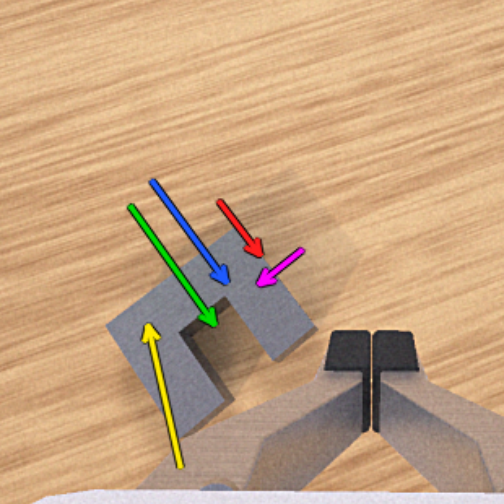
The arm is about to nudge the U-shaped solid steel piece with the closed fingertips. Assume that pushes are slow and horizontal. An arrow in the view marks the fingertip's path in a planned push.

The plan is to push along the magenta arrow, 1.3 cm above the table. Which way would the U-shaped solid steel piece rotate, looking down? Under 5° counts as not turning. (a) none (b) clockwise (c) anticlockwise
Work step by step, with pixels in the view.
The push goes from (301, 250) to (259, 283).
In the view, it goes mostly left.
The center of mass is at (212, 322).
The push's line passes through the center of mass.
Pushing left, through the center of mass, slides it with almost no turn.
Answer: a
